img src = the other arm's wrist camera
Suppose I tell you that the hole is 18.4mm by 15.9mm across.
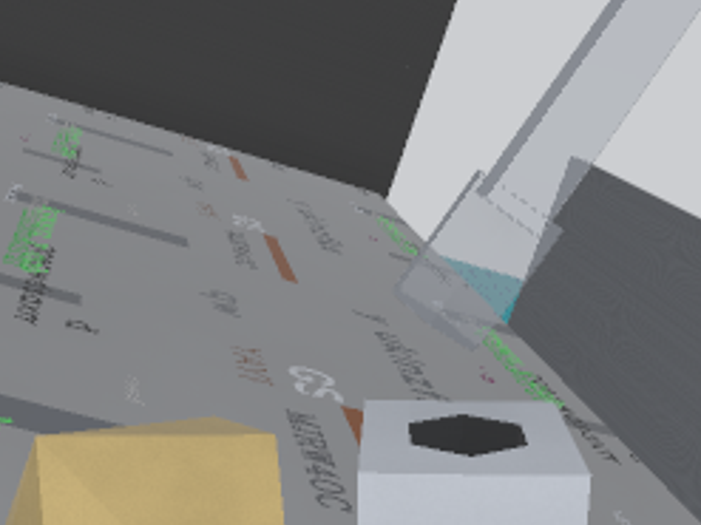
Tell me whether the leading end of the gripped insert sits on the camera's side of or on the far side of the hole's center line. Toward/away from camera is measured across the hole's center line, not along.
Far side

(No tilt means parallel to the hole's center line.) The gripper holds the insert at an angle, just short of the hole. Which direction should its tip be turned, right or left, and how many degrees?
Right, 34 degrees

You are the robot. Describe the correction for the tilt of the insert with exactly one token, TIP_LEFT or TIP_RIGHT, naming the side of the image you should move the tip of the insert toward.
TIP_RIGHT

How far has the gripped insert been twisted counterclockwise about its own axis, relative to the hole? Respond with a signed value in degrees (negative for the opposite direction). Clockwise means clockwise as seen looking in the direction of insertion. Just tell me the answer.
-11

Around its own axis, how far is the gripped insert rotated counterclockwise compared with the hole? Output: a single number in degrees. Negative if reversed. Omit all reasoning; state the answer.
-11

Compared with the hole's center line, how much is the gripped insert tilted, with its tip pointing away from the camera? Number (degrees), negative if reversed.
-4

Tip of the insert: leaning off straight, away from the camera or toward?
Toward

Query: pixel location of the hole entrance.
(467, 434)

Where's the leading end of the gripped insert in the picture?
(435, 320)

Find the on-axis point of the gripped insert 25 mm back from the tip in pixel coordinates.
(530, 187)

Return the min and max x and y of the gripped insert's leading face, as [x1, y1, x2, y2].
[393, 290, 475, 350]

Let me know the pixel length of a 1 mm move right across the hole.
7.0

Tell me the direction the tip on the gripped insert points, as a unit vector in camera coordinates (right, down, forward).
[-0.58, 0.81, 0.11]

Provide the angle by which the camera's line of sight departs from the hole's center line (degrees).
71

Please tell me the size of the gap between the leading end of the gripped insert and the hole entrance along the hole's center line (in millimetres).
13.6

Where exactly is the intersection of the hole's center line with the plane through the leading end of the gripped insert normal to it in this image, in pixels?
(470, 342)

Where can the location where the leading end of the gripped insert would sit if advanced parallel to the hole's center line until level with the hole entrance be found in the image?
(432, 404)

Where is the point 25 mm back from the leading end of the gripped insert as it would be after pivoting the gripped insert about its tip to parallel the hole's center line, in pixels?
(439, 156)
